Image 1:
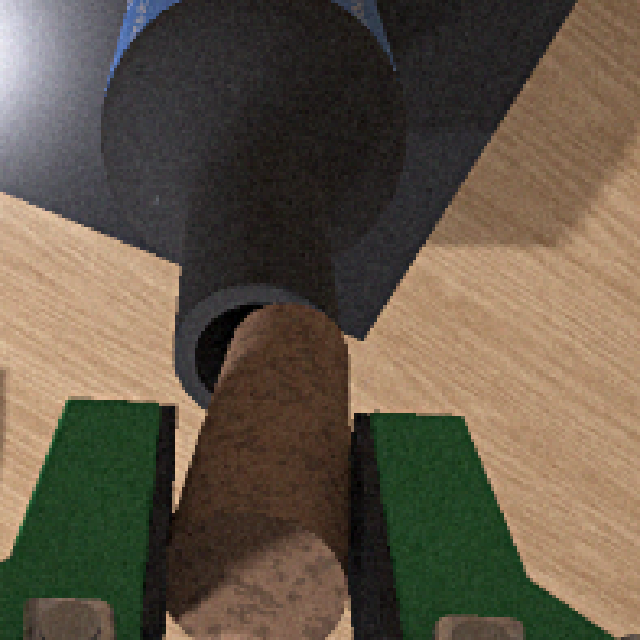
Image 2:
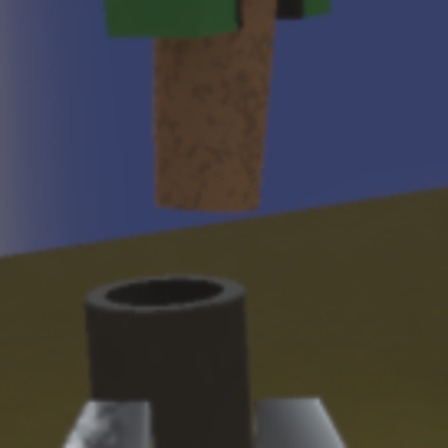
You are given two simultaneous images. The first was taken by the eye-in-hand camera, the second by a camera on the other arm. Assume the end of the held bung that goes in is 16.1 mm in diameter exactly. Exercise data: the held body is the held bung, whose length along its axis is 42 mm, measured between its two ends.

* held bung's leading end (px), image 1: (289, 355)
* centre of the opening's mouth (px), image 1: (258, 358)
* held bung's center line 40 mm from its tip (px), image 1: (253, 574)
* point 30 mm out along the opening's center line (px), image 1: (261, 505)
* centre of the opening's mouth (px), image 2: (164, 292)
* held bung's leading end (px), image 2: (206, 206)
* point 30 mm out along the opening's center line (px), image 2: (151, 78)
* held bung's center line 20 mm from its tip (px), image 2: (212, 57)
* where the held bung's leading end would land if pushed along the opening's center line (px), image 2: (212, 300)
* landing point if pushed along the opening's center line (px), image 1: (285, 300)
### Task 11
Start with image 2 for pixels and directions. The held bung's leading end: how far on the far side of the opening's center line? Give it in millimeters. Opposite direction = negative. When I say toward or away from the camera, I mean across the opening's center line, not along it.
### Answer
-7
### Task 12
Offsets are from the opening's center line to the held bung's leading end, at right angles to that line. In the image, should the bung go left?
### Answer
Yes
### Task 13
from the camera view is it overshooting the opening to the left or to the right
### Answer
to the right
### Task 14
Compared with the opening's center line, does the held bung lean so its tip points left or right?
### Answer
left
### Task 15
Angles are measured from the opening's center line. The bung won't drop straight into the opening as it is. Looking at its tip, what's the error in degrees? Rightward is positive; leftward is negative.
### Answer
-5°
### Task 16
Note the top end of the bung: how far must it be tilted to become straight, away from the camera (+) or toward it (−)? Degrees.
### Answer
-5°
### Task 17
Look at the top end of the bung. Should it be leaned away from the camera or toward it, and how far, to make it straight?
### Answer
Toward the camera, 5 degrees
